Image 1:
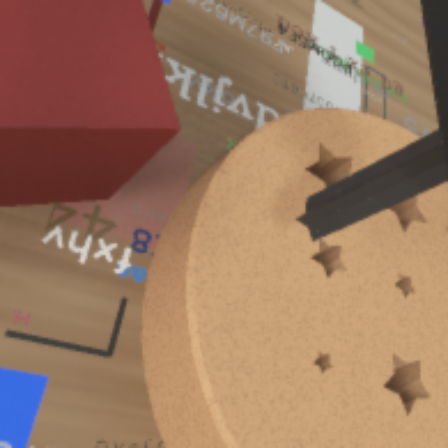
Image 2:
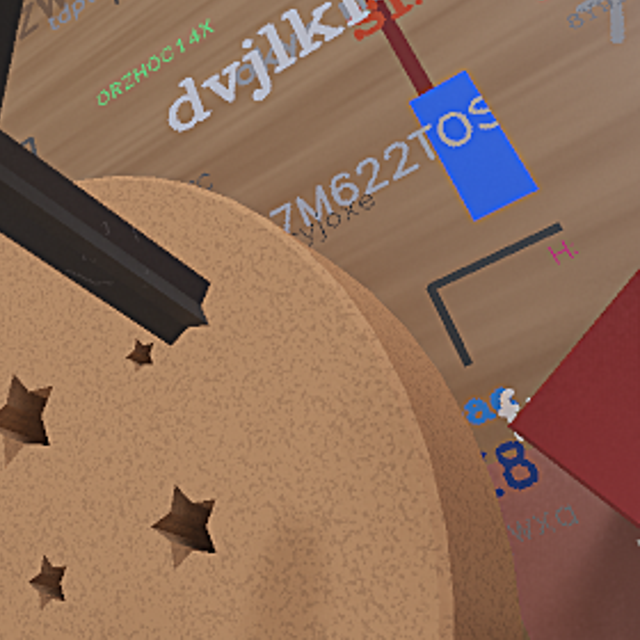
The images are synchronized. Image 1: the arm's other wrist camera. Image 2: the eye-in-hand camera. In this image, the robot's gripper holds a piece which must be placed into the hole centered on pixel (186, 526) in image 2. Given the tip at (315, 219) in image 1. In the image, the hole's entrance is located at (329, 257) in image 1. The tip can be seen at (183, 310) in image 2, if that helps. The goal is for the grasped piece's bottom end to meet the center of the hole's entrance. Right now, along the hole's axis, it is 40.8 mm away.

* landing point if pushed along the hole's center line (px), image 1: (236, 275)
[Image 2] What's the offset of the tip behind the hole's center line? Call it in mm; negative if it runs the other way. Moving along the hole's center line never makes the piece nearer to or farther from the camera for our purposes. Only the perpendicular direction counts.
-14.2
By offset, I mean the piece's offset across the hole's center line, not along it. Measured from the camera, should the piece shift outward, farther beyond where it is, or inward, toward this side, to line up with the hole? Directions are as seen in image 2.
Outward
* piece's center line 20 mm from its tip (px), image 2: (106, 256)
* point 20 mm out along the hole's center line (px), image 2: (123, 505)
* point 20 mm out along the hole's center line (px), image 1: (365, 234)
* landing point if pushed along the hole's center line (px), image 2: (307, 375)
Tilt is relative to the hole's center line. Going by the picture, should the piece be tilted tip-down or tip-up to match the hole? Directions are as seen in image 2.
tip-up
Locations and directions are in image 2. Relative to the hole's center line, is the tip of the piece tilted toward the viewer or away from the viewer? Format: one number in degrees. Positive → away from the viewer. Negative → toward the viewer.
-6
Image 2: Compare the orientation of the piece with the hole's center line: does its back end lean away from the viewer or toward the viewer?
away
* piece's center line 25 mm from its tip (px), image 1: (373, 192)
